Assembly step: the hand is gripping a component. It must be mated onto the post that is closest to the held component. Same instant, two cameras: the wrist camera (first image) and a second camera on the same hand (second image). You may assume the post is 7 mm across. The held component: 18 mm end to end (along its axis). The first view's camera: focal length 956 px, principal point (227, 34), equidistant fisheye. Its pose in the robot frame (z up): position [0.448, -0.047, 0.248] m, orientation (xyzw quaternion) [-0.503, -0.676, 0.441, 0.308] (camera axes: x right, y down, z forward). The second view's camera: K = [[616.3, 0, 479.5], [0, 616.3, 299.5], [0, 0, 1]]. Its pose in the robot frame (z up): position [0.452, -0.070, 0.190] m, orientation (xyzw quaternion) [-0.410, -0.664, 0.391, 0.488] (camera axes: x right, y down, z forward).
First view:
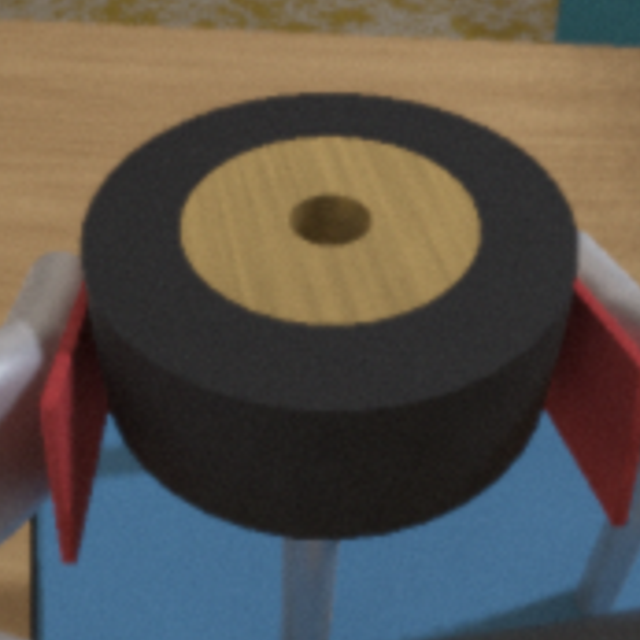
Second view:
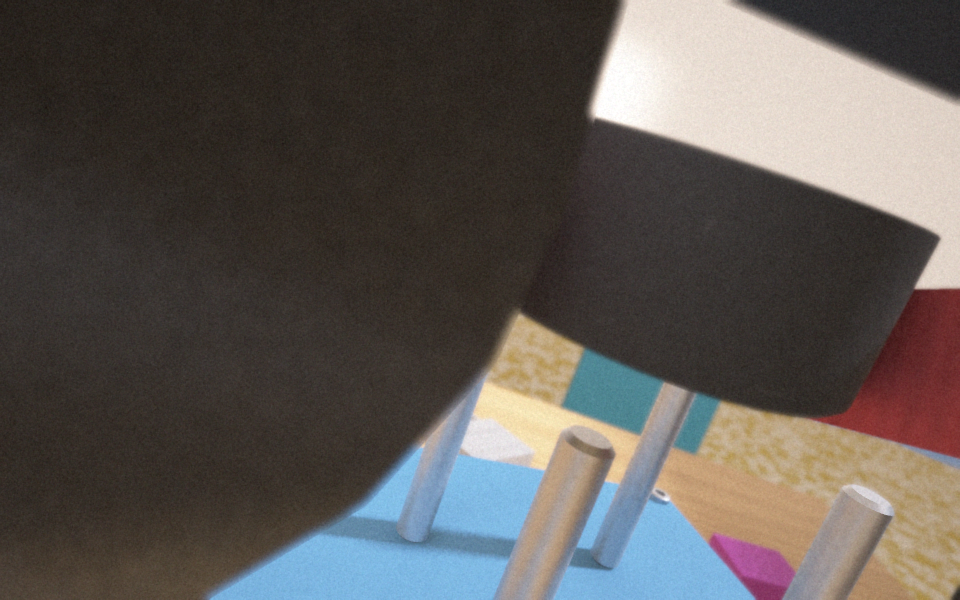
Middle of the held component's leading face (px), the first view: (326, 360)
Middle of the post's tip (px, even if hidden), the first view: (315, 463)
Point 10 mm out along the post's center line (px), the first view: (318, 403)
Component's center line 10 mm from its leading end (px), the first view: (328, 288)
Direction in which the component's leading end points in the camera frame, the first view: [0.05, 0.89, 0.45]
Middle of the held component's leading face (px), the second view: (642, 319)
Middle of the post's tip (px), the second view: (591, 436)
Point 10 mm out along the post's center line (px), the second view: (622, 361)
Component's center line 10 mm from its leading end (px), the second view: (676, 238)
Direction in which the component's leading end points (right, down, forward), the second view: [-0.31, 0.91, 0.26]
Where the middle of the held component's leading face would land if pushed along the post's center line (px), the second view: (594, 433)
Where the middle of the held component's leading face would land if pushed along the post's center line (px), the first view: (321, 455)
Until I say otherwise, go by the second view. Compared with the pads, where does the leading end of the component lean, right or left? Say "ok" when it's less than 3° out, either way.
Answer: ok
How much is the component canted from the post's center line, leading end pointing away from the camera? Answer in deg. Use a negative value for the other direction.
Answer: 2
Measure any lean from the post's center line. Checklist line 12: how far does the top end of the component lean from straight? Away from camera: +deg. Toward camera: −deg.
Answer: -2°
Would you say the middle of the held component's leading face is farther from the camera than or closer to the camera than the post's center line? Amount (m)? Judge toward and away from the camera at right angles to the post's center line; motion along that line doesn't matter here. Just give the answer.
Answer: 0.0013 m farther
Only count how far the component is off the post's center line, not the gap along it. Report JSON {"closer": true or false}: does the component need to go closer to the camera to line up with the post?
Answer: {"closer": true}
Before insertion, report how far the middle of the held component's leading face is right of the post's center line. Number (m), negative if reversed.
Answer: 0.0002
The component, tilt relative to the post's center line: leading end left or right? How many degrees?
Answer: 0°
